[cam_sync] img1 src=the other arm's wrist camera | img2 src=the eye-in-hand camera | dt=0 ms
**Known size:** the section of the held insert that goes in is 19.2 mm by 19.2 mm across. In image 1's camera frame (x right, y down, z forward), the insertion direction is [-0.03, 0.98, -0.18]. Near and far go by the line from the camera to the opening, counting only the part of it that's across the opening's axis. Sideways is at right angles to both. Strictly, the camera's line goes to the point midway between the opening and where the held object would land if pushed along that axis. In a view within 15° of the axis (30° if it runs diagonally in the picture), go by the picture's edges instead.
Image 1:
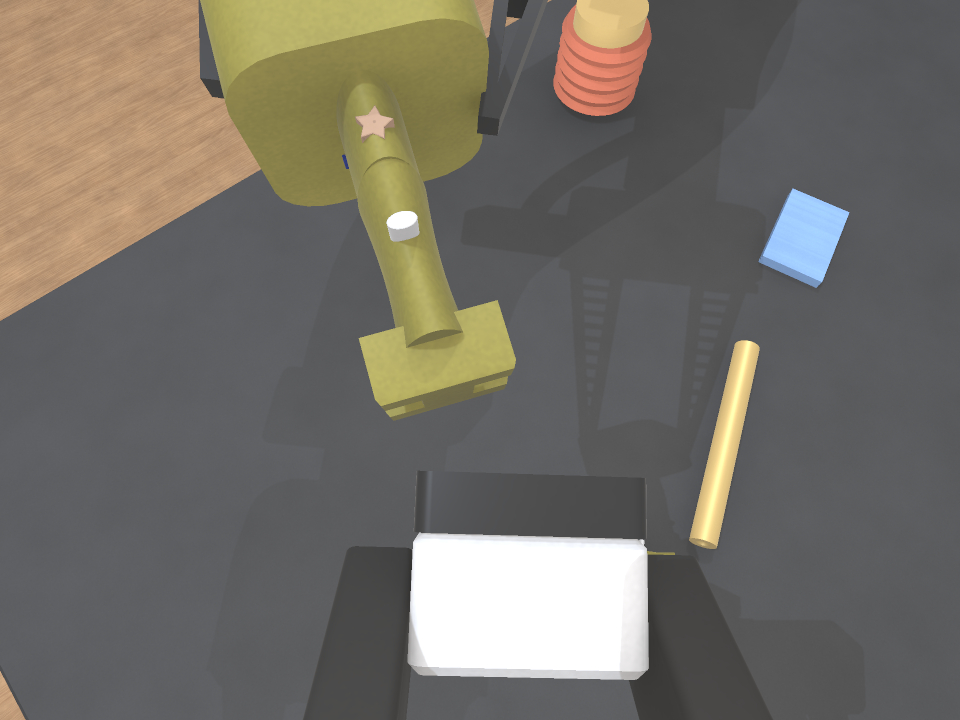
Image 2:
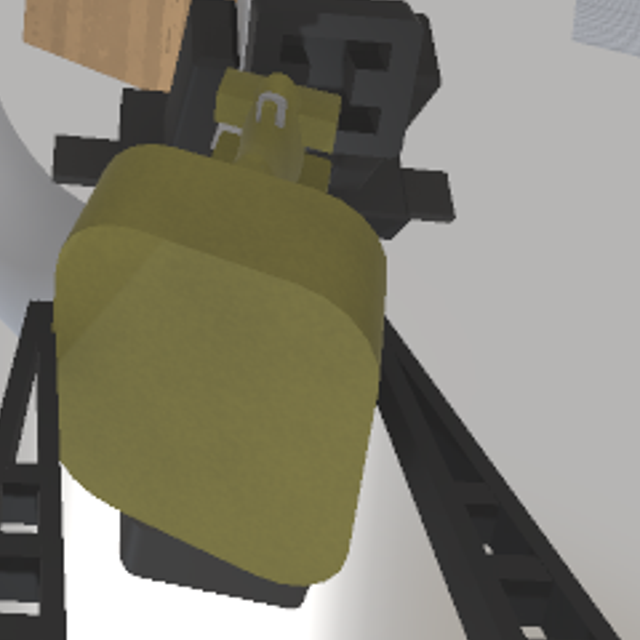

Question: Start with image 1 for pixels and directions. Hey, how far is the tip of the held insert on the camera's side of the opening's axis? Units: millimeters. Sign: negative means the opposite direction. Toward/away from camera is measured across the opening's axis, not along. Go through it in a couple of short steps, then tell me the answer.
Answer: Image 1: leading end at (448, 396), opening at (521, 475)
Image 2: leading end at (277, 126), opening at (330, 84)
Let g be the gap along the axis, d the offset away from image 1's camera, and s the offset to the right in image 1
s ≈ -10.9 mm
In image 1 it looks 10.9 mm out along the axis: 1.0 g - 0.01 d = 10.9
In image 2 it looks 4.2 mm out along the axis: 0.57 g - 0.73 d + 0.38 s = 4.2
Solving: g = 10.9 mm, d = -2.9 mm
So: 2.9
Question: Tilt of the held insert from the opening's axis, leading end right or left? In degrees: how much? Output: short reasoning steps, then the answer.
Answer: Leading end at (448, 396)
50 mm back along its center line: (362, 95)
If it were straight, that would be at (461, 83)
The difference has a component of 98.4 px left
At about 6.31 px/mm, that's 98.4 / 6.31 = 15.6 mm
Its tail end leans asin(15.6 / 50) = 18° that way, so its leading end points right
So: 18° right
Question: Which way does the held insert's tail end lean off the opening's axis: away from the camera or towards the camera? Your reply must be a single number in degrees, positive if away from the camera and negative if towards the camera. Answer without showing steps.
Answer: 0
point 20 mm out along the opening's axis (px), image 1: (524, 341)
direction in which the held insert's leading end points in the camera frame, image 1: [0.28, 0.94, -0.18]
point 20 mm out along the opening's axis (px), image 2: (357, 154)
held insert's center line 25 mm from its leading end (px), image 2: (252, 215)
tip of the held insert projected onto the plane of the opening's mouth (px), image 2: (268, 90)
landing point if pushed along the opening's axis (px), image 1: (445, 472)
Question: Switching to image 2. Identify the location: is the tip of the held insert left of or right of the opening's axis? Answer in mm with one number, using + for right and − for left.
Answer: -11.2
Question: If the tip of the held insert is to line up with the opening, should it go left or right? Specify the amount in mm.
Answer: 11.2 mm right
